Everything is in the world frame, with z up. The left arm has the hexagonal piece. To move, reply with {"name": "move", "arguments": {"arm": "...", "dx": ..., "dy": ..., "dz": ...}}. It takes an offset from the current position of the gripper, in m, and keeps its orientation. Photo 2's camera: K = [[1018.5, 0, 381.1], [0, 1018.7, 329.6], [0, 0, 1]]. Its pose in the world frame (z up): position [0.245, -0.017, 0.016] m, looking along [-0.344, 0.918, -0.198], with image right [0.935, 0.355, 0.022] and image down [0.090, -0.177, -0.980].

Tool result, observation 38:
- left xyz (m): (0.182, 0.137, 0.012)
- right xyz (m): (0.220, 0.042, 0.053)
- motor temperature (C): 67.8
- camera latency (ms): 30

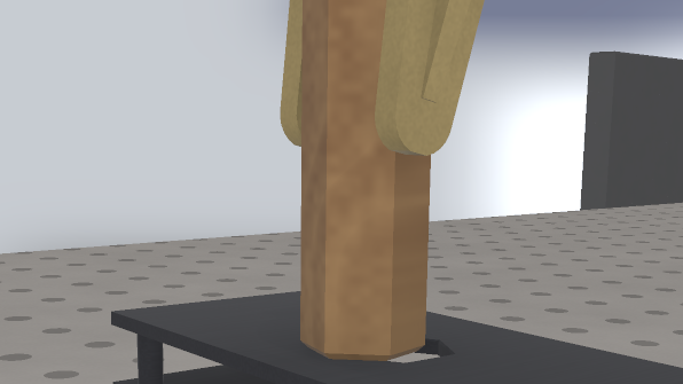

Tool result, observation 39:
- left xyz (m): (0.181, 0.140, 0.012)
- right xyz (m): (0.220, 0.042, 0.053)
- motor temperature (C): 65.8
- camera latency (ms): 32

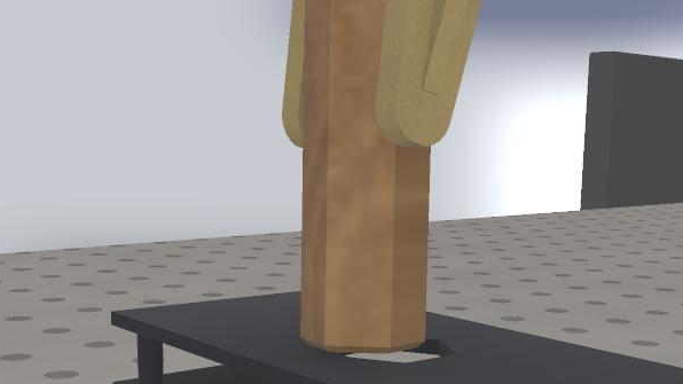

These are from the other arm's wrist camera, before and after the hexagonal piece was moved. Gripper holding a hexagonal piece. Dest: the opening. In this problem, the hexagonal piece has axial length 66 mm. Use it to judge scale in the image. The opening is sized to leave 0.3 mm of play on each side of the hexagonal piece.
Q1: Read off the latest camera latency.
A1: 32 ms
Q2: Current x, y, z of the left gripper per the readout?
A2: (0.181, 0.140, 0.012)
